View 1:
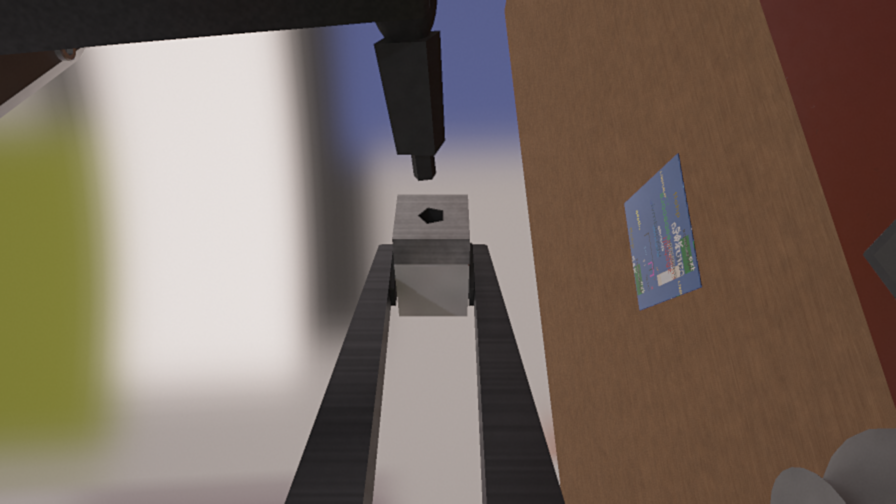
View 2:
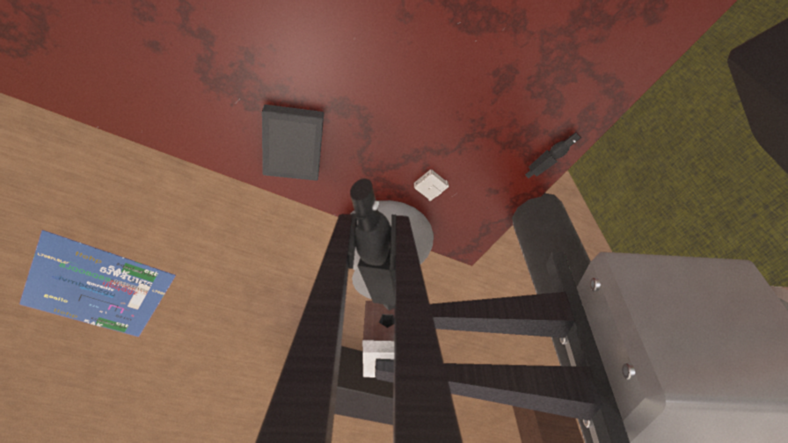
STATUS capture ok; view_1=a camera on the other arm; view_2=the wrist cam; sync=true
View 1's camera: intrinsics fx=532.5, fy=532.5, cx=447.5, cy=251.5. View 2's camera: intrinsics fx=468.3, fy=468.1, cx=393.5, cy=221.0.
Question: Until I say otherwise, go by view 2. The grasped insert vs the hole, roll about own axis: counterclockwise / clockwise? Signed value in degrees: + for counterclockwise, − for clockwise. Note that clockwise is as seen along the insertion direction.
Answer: -14
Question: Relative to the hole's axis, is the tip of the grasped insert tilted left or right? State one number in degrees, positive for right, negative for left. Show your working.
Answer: Tip at (390, 304)
50 mm back along its center line: (362, 194)
If it were straight, that would be at (396, 180)
The difference has a component of 32.8 px left
At about 4.17 px/mm, that's 32.8 / 4.17 = 7.9 mm
Its back end leans asin(7.9 / 50) = 9° that way, so its tip points right
=> 9
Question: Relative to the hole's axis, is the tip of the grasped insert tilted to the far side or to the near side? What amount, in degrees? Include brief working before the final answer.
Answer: Tip at (390, 304)
50 mm back along its center line: (362, 194)
If it were straight, that would be at (396, 180)
The difference has a component of 12.6 px to the near side
At about 2.66 px/mm, that's 12.6 / 2.66 = 4.7 mm
Its back end leans asin(4.7 / 50) = 5° that way, so its tip points to the far side
=> 5° to the far side
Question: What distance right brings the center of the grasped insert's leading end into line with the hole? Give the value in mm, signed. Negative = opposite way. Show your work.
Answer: Tip at (390, 304), hole at (387, 320)
Gap along the axis ≈ 10.4 mm
Pushed straight in, it lands at (389, 323)
Its miss has a component of 2.5 px right
Scale that way ≈ 3.01 px/mm
Offset = 2.5 / 3.01 = 0.8 mm
=> -0.8
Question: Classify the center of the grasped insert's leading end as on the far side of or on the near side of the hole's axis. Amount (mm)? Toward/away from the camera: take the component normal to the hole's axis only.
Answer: 1.1 mm to the near side
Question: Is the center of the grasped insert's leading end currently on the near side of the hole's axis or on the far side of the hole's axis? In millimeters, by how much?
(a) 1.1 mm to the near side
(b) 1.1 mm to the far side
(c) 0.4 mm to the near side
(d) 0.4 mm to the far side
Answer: a
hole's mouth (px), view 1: (431, 215)
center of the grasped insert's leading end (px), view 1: (425, 176)
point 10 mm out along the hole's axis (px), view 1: (430, 176)
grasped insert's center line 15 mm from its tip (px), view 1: (415, 102)
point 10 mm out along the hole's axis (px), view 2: (388, 302)
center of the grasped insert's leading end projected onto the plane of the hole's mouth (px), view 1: (426, 217)
